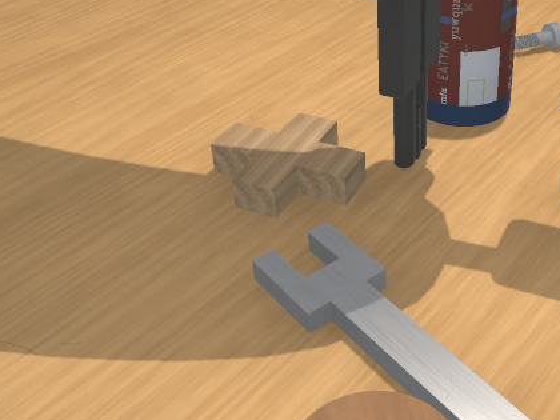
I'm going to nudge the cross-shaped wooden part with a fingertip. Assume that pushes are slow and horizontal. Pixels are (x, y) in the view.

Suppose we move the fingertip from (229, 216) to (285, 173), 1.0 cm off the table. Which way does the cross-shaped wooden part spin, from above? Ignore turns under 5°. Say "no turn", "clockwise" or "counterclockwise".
counterclockwise
